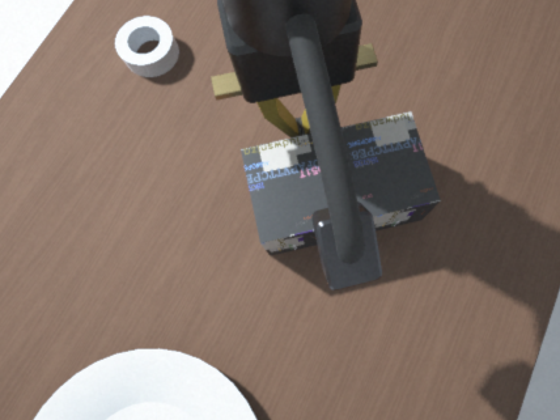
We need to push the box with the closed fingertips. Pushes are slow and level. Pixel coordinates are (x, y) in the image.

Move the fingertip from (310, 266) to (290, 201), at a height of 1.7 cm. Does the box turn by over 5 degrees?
Yes.
